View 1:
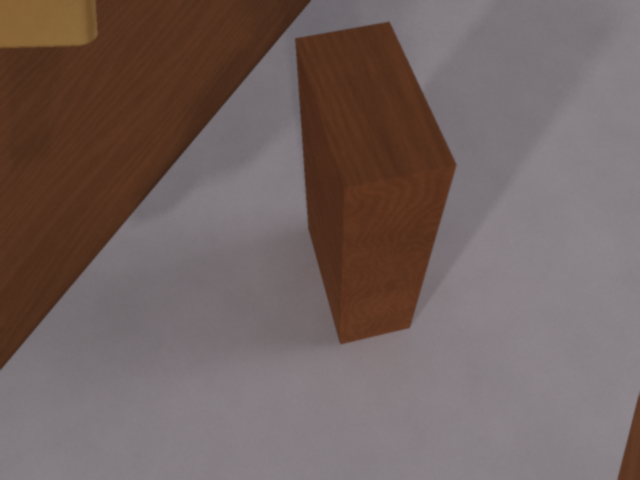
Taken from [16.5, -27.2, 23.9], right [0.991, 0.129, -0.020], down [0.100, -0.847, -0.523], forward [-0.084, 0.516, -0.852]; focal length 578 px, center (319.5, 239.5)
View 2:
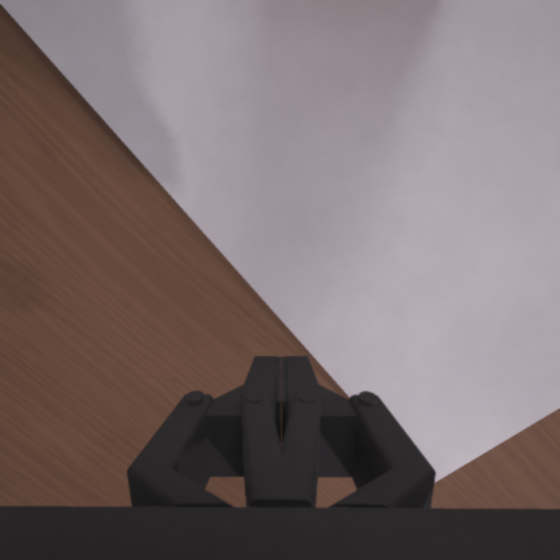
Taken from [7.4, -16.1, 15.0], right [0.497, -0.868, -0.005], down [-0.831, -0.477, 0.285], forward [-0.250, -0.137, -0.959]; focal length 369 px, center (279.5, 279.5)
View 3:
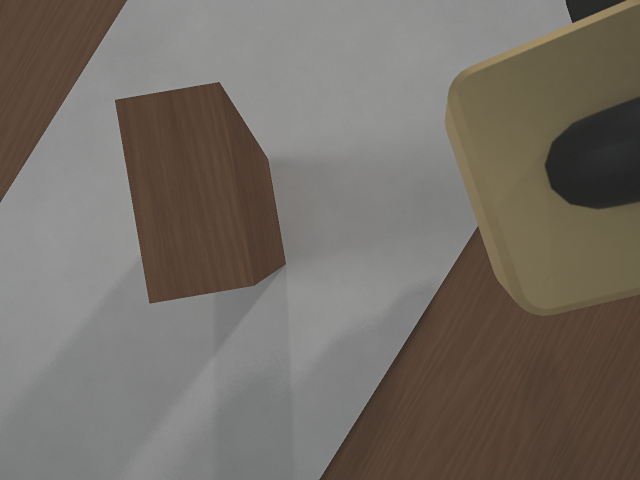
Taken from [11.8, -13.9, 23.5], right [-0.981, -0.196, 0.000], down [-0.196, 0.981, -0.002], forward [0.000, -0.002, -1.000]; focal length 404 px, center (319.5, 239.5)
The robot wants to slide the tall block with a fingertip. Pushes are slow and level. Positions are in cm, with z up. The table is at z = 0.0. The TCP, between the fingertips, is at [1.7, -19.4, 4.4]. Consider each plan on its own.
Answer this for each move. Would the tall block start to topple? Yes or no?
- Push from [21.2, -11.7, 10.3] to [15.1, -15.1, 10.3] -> Yes
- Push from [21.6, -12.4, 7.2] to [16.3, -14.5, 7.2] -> Yes
